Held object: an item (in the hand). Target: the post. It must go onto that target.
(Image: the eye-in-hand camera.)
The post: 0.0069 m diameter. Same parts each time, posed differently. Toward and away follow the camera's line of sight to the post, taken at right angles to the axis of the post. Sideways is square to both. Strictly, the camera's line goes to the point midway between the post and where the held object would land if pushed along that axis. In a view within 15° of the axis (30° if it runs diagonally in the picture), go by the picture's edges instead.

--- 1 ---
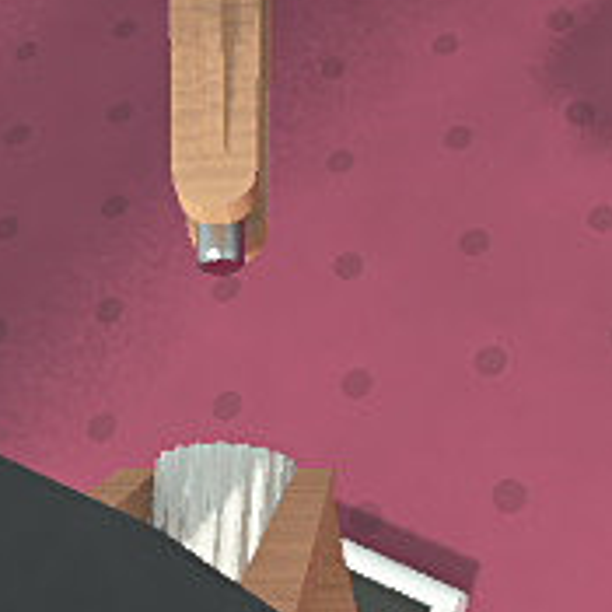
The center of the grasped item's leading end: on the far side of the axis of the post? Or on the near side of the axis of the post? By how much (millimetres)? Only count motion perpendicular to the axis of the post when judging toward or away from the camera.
Far side, 4 mm
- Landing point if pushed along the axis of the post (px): (226, 279)
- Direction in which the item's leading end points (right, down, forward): [0.00, -0.87, 0.48]
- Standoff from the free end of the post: 28 mm

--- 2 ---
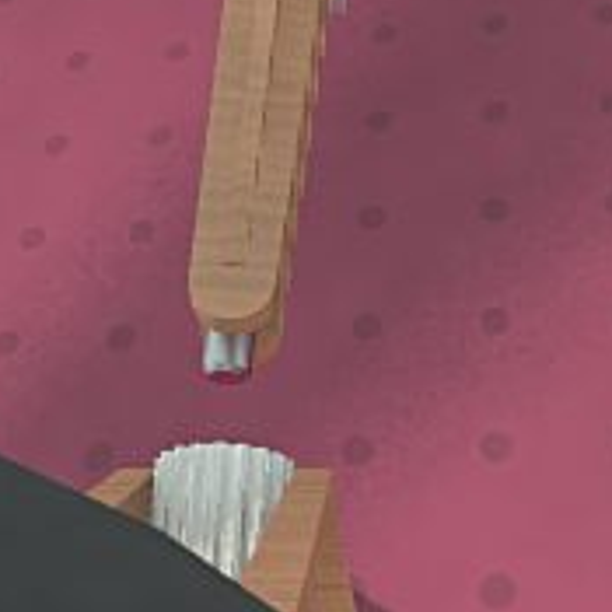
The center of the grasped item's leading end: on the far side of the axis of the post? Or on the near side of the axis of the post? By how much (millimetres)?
Far side, 1 mm
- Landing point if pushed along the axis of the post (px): (238, 381)
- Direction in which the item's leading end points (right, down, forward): [0.00, -0.87, 0.48]
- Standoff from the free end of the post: 12 mm

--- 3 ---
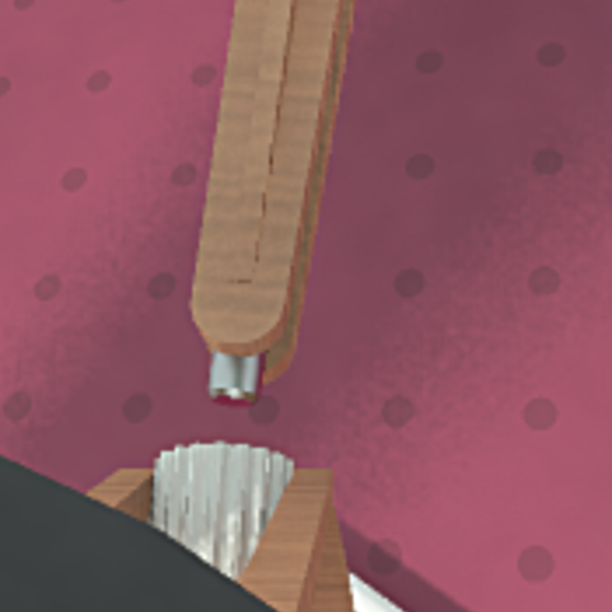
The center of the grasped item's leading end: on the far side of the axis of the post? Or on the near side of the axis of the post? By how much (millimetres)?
Far side, 7 mm
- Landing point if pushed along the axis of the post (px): (234, 417)
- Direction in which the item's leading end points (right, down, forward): [0.00, -0.87, 0.48]
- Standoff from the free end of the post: 7 mm

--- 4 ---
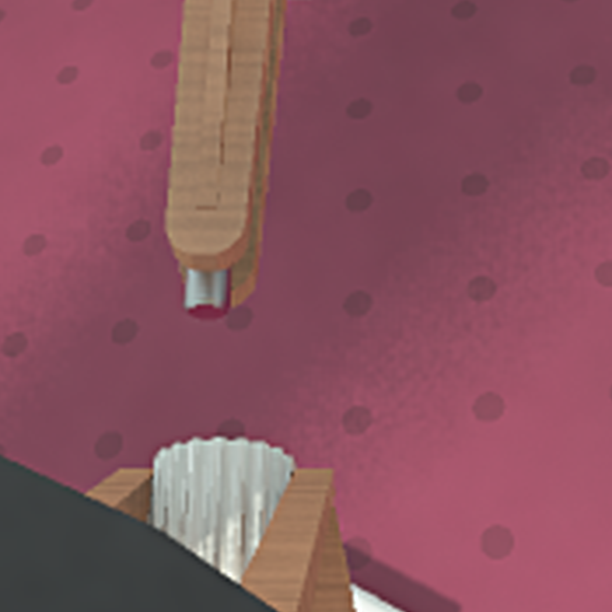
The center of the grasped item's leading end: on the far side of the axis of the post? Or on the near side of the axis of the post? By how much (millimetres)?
Near side, 7 mm
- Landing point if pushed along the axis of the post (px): (238, 293)
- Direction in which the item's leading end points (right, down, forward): [-0.04, -0.85, 0.52]
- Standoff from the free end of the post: 26 mm

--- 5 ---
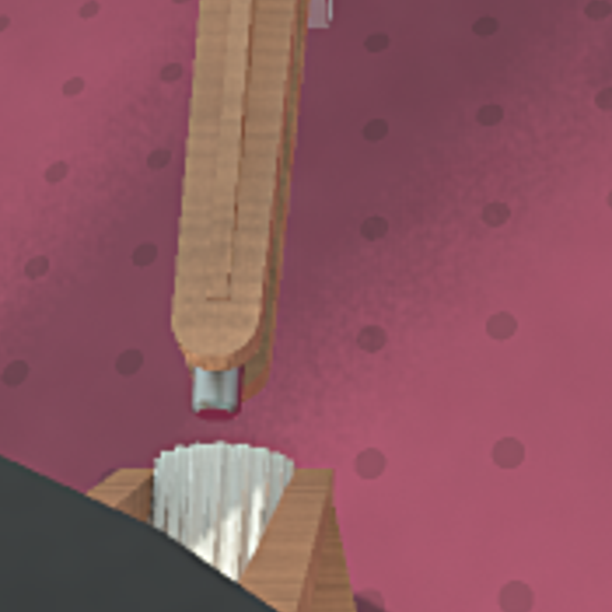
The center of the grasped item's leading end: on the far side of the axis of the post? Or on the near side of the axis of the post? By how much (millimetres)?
Near side, 1 mm
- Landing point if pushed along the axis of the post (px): (231, 412)
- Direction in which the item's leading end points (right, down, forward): [0.00, -0.87, 0.48]
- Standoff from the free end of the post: 8 mm

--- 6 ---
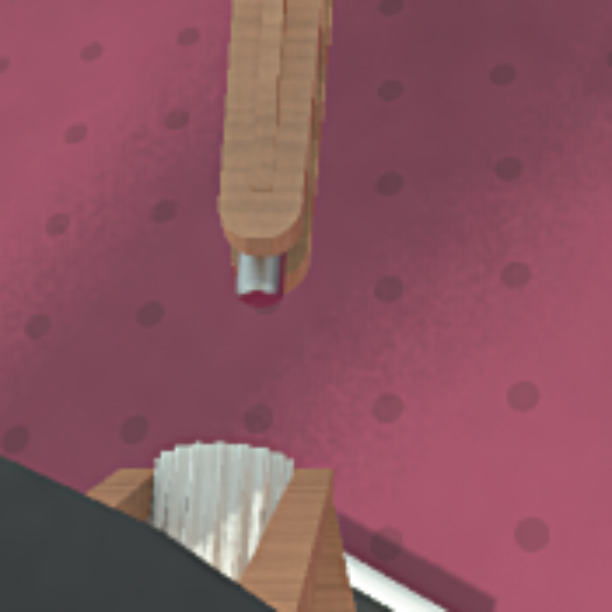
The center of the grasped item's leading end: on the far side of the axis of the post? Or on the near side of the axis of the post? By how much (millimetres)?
Far side, 1 mm
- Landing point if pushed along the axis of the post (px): (241, 301)
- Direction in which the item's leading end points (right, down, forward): [0.00, -0.87, 0.49]
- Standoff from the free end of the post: 24 mm

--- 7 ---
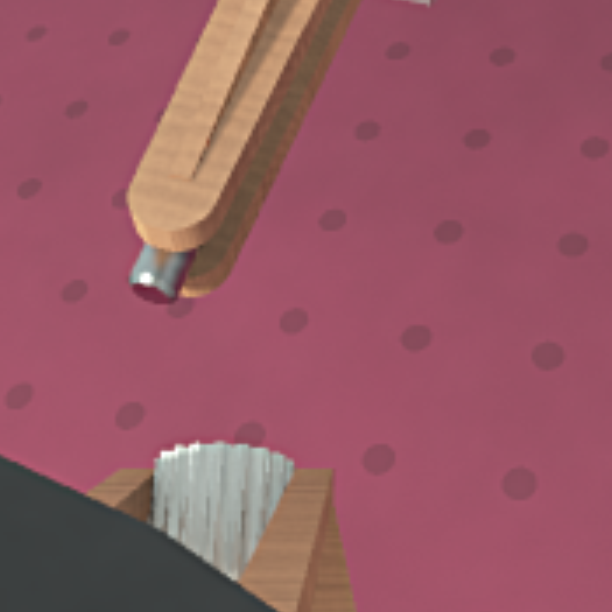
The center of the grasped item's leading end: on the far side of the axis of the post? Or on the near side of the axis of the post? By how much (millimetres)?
Far side, 7 mm
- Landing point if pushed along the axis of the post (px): (266, 364)
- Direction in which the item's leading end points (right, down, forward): [0.00, -0.87, 0.48]
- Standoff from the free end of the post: 16 mm

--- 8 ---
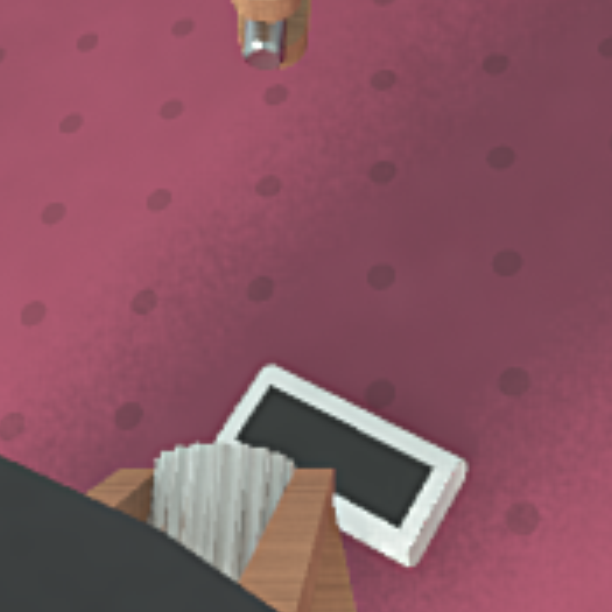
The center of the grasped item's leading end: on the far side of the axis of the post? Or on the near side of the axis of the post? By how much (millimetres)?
0 mm
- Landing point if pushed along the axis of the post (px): (263, 59)
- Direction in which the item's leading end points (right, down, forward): [0.00, -0.87, 0.48]
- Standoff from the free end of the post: 69 mm
